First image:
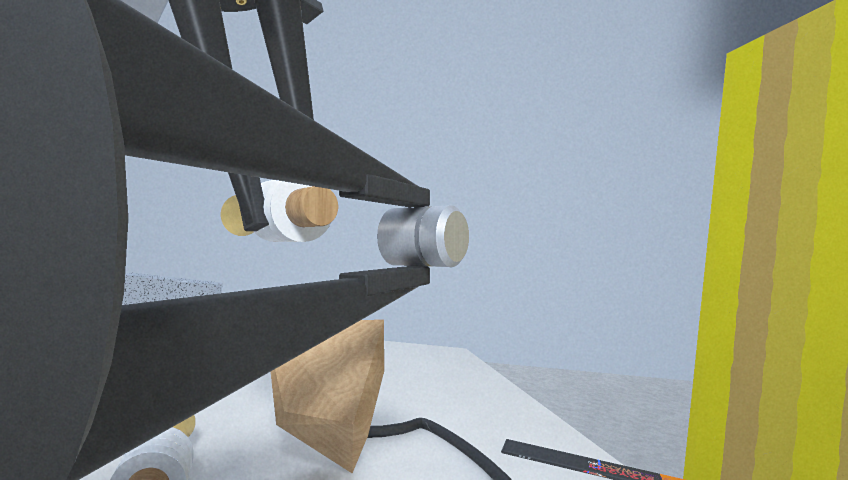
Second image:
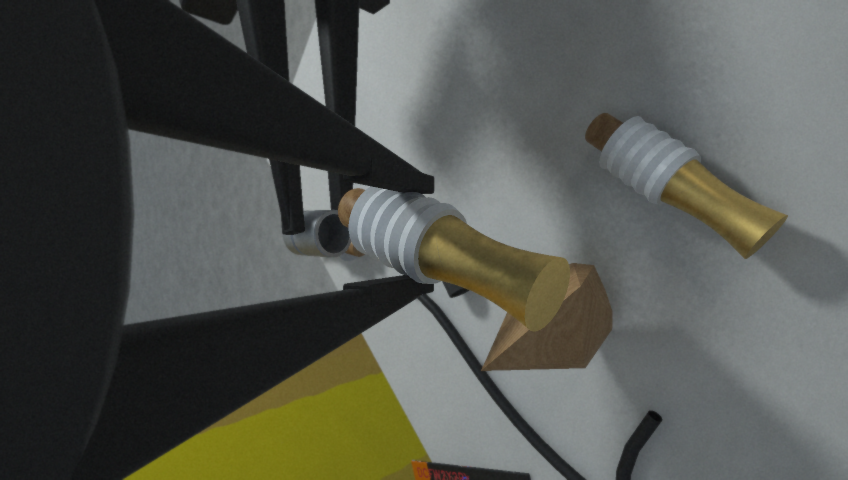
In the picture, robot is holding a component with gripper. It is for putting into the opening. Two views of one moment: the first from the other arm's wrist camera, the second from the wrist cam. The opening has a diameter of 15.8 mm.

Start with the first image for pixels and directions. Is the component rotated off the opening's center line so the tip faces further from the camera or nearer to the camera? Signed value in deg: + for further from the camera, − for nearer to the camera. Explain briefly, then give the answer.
Tip at (321, 205)
30 mm back along its center line: (285, 210)
If it were straight, that would be at (265, 208)
The difference has a component of 17.9 px further from the camera
At about 2.03 px/mm, that's 17.9 / 2.03 = 8.8 mm
Its rear end leans asin(8.8 / 30) = 17° that way, so its tip points nearer to the camera
Final answer: -17

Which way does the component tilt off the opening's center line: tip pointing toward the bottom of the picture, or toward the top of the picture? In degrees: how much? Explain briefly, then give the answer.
Tip at (321, 205)
30 mm back along its center line: (285, 210)
If it were straight, that would be at (265, 208)
The difference has a component of 1.3 px toward the bottom of the picture
At about 2.56 px/mm, that's 1.3 / 2.56 = 0.5 mm
Its rear end leans asin(0.5 / 30) = 1° that way, so its tip points toward the top of the picture
Final answer: 1 deg up

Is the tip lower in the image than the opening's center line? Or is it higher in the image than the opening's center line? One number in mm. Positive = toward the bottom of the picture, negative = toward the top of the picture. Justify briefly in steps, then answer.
Tip at (321, 205), opening at (394, 236)
Gap along the axis ≈ 25.0 mm
Pushed straight in, it lands at (377, 202)
Its miss has a component of 34.7 px toward the top of the picture
Scale that way ≈ 3.03 px/mm
Offset = 34.7 / 3.03 = 11.5 mm
Final answer: -11.5

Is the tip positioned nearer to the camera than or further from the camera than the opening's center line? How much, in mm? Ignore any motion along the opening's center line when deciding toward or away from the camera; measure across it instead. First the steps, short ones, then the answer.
The first image: tip at (321, 205), opening at (394, 236)
The second image: tip at (354, 207), opening at (334, 233)
Let g be the gap along the axis, d the offset away from the first image's camera, and s the offset downward in the first image
s ≈ -11.5 mm
In the first image it looks 25.6 mm out along the axis: 0.8 g - 0.6 d - 0.03 s = 25.6
In the second image it looks -9.3 mm across the axis (down is positive): 1.0 d + 0.06 s = -9.3
Solving: g = 25.1 mm, d = -8.6 mm
Final answer: 8.6 mm nearer
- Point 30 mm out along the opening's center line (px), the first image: (329, 237)
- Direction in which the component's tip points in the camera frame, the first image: [0.63, 0.00, -0.78]
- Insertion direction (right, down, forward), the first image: [0.83, 0.00, -0.56]
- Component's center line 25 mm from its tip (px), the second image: (402, 229)
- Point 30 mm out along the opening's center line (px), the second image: (385, 235)
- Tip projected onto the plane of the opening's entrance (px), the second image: (312, 209)
